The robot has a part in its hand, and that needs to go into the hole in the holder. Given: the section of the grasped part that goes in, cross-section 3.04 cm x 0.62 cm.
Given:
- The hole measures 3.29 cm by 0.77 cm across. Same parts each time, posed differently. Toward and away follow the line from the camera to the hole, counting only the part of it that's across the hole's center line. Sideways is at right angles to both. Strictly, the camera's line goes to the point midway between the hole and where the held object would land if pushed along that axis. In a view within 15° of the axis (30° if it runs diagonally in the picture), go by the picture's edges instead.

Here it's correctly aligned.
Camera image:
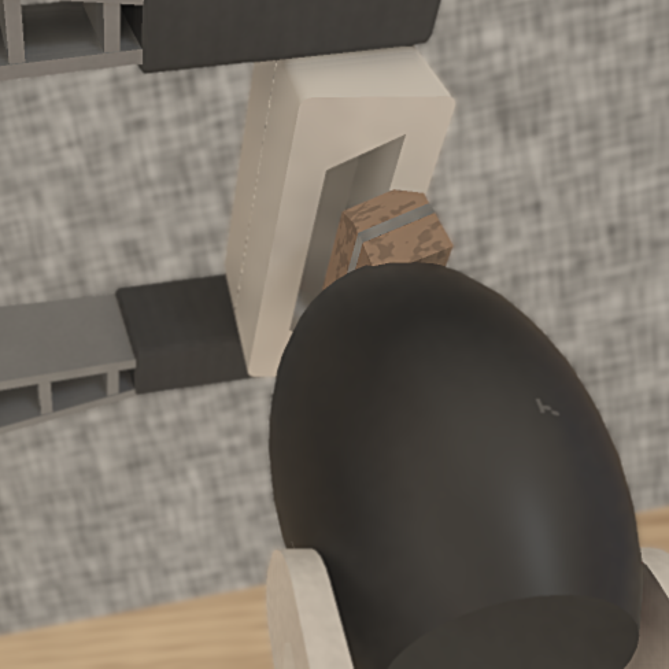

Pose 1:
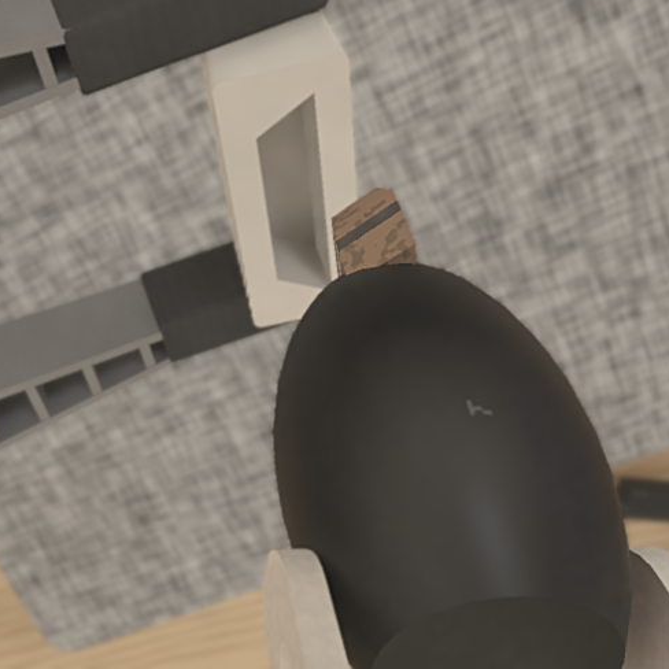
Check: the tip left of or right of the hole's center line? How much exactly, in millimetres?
Right, 4.3 mm
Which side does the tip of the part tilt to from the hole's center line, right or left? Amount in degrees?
Right, 3°
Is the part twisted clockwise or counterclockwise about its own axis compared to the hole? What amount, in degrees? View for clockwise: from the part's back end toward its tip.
Counterclockwise, 2°
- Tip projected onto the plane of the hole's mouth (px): (324, 188)

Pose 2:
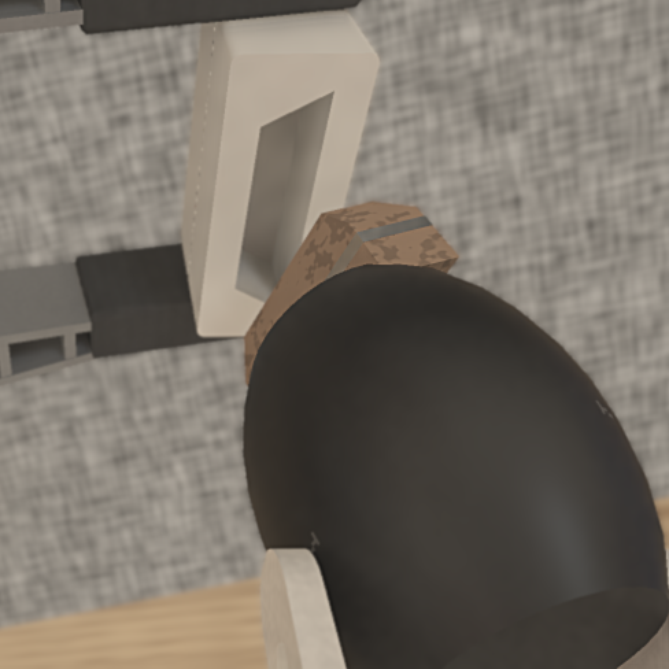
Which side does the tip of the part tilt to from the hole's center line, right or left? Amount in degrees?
Left, 9°
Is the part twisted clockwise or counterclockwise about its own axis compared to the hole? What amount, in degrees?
Clockwise, 20°
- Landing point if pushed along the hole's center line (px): (279, 227)
